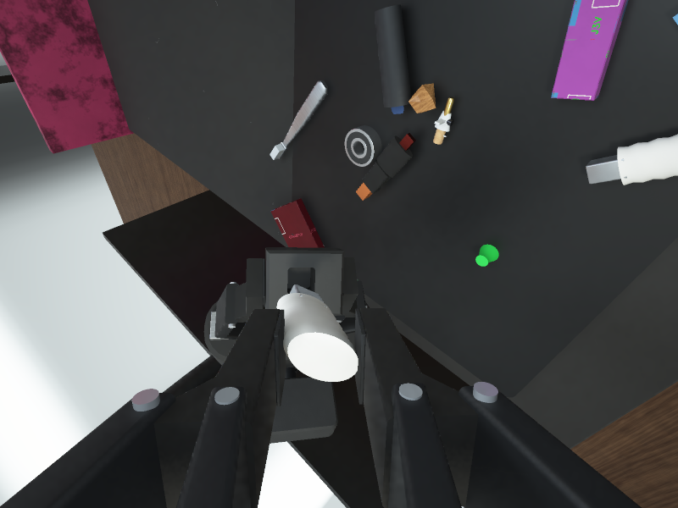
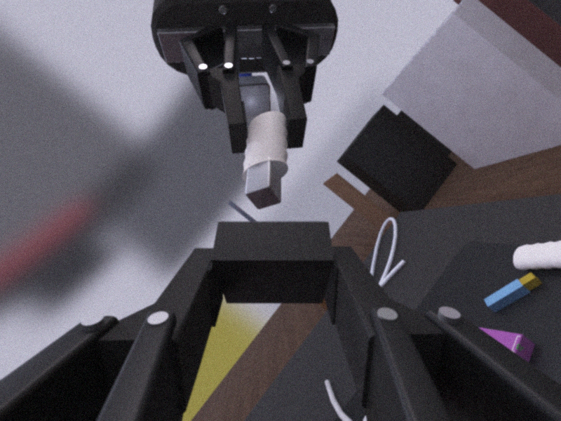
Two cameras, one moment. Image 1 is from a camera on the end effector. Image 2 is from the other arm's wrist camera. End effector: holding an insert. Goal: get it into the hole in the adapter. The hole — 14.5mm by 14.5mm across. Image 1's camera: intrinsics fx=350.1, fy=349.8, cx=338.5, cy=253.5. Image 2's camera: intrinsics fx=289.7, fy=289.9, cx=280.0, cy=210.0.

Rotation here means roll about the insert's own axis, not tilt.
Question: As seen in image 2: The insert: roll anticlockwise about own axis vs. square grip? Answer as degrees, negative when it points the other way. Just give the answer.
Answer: 27
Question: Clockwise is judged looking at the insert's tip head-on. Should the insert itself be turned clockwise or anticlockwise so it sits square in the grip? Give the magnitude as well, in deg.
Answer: clockwise, 27°
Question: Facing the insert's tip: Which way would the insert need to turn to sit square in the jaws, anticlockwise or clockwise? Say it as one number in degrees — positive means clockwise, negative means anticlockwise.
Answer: 27
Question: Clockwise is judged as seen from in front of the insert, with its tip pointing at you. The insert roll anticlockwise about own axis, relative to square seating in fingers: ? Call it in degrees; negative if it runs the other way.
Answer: 27
